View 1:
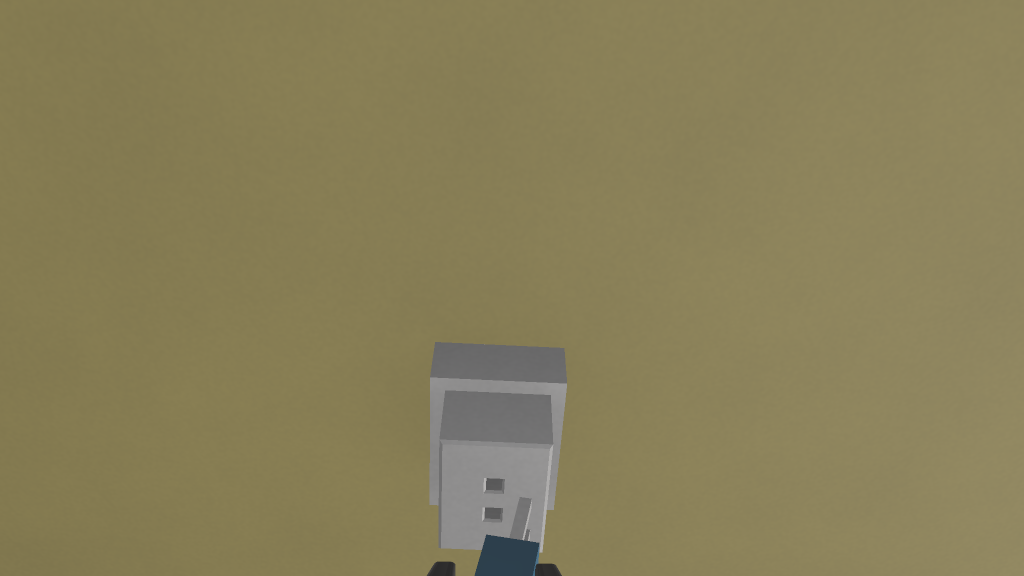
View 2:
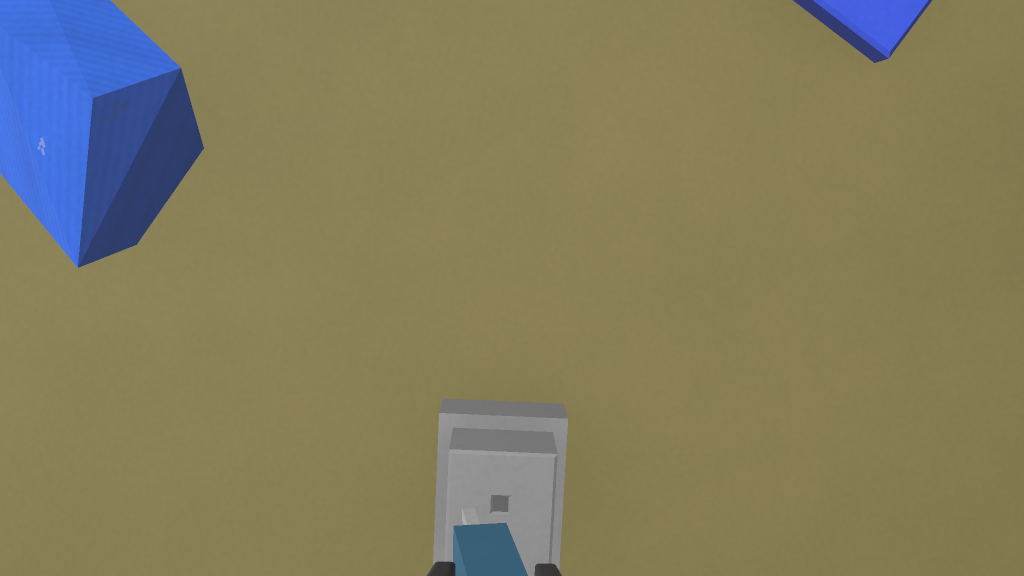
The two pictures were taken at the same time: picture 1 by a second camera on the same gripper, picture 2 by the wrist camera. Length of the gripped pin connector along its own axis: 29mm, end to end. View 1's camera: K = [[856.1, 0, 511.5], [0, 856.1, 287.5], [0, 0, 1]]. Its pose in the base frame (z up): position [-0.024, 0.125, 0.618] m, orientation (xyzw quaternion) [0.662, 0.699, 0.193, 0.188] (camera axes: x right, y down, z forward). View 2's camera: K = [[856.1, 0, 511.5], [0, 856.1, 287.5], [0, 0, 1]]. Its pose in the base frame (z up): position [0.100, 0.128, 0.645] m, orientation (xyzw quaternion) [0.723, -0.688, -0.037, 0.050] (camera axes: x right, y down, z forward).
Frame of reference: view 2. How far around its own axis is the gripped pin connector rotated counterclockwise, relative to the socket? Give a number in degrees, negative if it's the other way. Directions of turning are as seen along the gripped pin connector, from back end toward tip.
2
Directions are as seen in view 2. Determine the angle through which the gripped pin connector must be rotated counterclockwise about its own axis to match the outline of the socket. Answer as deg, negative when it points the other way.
-2
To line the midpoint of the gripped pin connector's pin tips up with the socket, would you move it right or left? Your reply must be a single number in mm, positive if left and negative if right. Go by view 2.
-4.0
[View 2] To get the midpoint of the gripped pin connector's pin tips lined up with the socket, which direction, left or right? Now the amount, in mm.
4.0 mm right
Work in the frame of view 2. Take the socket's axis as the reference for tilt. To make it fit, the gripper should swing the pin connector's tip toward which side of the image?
Right
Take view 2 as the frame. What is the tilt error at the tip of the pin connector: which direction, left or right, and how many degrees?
Left, 10°
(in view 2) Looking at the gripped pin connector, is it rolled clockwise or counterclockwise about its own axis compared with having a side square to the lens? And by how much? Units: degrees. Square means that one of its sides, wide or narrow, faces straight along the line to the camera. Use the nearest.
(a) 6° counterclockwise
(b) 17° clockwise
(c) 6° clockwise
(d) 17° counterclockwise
b
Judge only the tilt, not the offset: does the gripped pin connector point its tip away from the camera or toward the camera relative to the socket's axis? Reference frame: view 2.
toward
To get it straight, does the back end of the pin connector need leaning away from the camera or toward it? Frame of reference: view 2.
Toward the camera
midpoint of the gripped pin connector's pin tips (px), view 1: (524, 518)
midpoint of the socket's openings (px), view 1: (493, 500)
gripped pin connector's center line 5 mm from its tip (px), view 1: (517, 547)
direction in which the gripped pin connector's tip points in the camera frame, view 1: [0.18, -0.46, 0.87]
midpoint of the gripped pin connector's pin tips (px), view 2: (467, 532)
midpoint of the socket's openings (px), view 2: (499, 524)
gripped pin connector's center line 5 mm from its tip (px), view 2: (473, 551)
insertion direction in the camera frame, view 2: [-0.01, -0.12, 0.99]
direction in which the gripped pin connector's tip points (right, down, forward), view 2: [-0.19, -0.18, 0.97]
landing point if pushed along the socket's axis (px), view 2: (468, 523)
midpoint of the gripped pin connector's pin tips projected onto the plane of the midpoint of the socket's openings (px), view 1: (524, 501)
